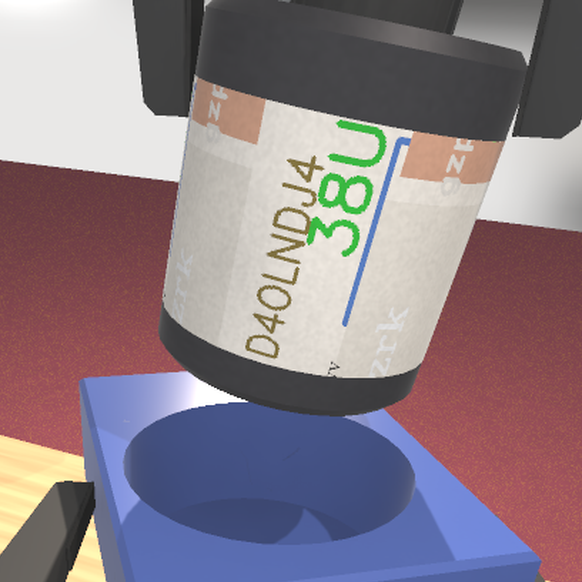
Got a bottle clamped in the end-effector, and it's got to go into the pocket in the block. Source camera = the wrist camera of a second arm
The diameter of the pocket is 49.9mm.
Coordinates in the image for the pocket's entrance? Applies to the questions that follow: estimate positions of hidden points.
[267, 461]
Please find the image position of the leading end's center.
[283, 359]
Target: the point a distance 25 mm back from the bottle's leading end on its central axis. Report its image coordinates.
[320, 213]
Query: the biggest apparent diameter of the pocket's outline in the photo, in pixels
292 px
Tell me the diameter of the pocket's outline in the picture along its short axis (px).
141 px
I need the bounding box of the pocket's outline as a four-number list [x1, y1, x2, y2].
[123, 401, 415, 544]
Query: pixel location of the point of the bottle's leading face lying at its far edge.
[286, 320]
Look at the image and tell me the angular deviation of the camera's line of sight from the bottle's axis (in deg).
69 degrees
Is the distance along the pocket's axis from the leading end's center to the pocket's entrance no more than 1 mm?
No
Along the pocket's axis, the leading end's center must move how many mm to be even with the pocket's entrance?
13.3 mm
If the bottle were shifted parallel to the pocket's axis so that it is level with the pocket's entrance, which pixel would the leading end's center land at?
[276, 426]
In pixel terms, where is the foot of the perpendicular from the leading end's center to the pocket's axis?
[274, 389]
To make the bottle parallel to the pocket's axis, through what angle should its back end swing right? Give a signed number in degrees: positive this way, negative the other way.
-8
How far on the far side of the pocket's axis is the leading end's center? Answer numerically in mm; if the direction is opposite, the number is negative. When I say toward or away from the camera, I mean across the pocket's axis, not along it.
14.1
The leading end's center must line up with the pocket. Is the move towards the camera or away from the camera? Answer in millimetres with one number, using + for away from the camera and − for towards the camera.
-14.1
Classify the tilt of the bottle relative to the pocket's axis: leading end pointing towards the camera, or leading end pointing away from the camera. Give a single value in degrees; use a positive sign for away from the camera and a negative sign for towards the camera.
1
